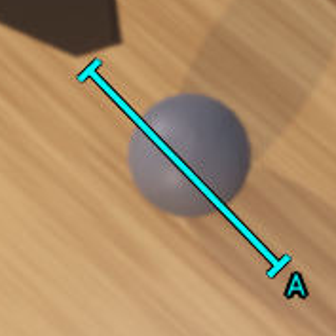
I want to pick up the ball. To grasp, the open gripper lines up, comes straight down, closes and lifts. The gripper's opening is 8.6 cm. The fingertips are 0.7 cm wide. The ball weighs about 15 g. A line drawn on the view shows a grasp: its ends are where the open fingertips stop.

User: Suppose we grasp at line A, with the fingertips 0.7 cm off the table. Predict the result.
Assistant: It's held firmly, and lifts cleanly.
